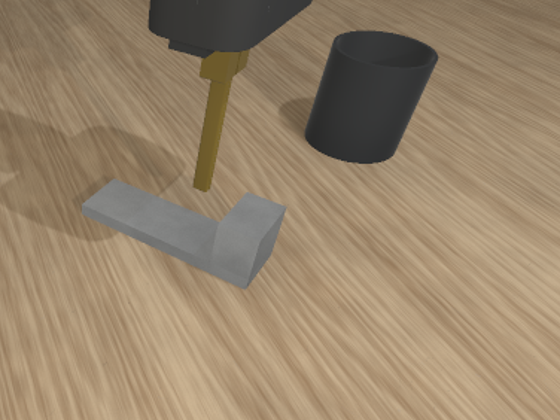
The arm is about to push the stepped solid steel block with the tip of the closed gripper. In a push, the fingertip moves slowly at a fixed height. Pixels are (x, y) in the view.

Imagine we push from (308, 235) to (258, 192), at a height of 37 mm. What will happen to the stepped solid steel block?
It slides, and turns counterclockwise by about 20° (seen from above).
